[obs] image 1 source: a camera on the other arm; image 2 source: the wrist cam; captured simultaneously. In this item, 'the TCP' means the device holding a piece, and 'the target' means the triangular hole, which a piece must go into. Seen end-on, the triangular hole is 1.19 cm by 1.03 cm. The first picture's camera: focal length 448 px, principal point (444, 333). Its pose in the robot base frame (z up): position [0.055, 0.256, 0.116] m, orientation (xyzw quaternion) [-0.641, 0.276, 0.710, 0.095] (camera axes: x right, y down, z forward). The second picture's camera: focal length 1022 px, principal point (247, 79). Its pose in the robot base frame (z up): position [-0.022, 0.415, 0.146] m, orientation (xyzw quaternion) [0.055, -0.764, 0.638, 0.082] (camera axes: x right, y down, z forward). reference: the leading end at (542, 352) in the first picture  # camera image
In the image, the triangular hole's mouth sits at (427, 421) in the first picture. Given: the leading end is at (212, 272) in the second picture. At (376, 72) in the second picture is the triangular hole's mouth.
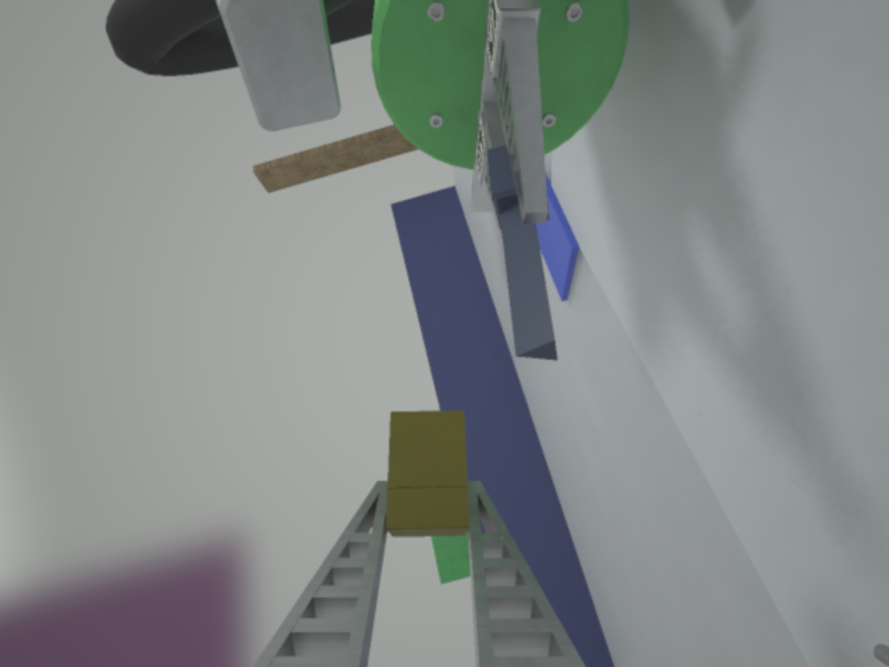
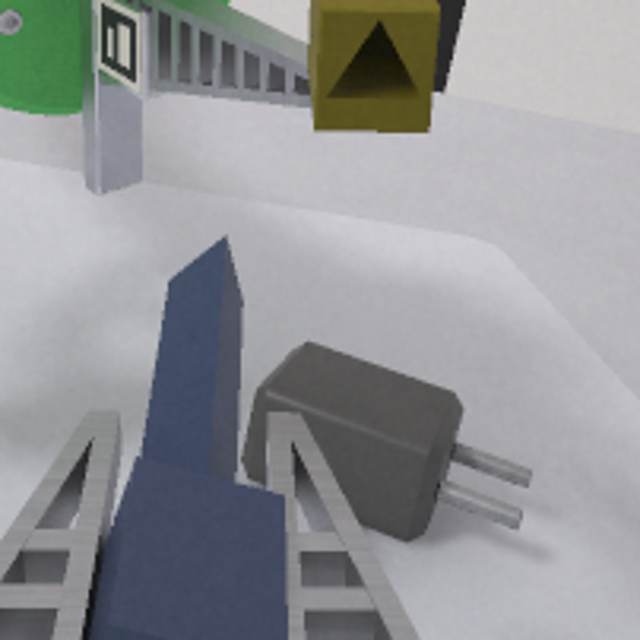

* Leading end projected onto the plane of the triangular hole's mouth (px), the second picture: (215, 240)
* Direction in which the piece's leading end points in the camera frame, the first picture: [0.02, 0.87, -0.50]
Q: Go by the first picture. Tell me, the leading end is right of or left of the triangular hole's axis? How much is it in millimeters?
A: Right, 26 mm
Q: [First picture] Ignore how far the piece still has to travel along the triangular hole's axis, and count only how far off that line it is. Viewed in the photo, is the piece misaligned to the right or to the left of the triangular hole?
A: Right
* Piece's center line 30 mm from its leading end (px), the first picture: (526, 241)
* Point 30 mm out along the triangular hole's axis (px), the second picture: (407, 188)
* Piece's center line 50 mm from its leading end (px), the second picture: (180, 621)
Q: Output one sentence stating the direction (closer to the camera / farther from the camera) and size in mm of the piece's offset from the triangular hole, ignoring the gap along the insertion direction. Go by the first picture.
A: The piece is 16 mm closer to the camera.
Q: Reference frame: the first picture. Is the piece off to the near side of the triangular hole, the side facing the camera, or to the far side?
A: near
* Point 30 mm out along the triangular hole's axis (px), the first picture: (427, 312)
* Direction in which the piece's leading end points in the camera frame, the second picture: [0.02, -0.37, 0.93]
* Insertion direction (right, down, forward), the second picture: [0.02, -0.37, 0.93]
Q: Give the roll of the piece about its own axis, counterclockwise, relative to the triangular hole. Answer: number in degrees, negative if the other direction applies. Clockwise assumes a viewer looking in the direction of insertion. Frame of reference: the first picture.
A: -17
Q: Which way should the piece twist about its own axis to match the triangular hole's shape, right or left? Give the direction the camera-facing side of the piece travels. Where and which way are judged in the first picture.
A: Right
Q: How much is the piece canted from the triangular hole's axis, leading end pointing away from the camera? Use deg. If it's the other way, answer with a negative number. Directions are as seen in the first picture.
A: 0
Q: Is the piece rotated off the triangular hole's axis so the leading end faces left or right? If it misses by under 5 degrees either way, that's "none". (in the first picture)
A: none
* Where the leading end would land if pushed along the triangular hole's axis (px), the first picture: (547, 386)
